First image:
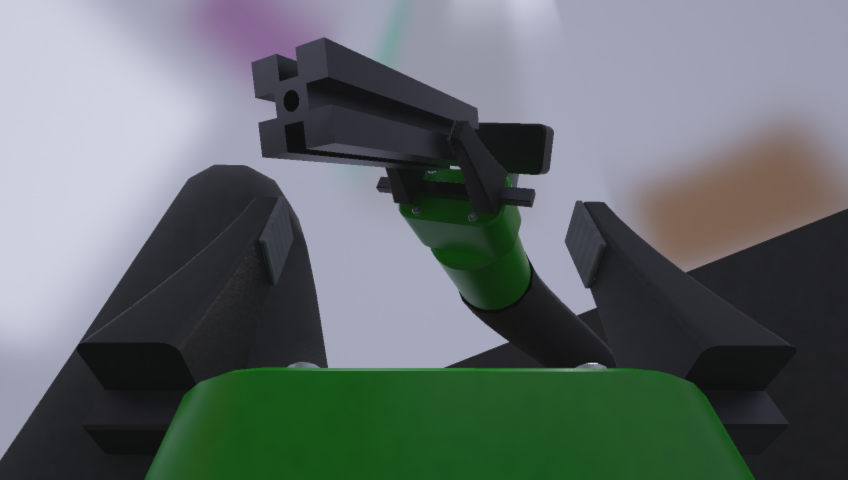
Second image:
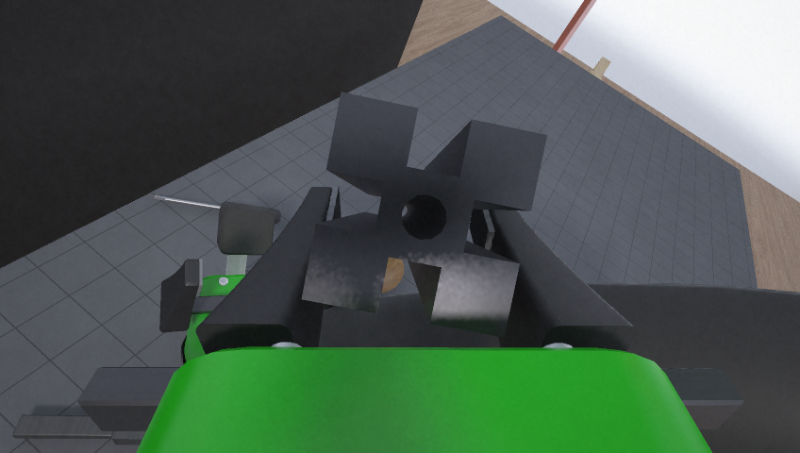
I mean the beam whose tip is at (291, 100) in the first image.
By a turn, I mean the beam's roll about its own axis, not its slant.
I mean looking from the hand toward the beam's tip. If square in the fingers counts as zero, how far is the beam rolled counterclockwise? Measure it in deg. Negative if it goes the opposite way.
-11
